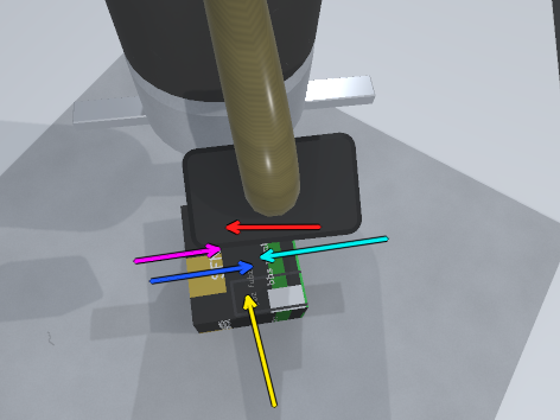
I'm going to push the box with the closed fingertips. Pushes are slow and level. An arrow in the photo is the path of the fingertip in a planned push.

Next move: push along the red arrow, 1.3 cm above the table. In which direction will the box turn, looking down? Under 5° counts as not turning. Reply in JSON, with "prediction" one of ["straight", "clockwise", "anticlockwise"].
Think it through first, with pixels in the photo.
The push goes from [318, 227] to [228, 227].
In the photo, it goes mostly left.
The center of mass is at [242, 262].
The push's line passes above the center of mass.
Pushing left, above the center of mass, turns it counterclockwise.
Answer: {"prediction": "anticlockwise"}
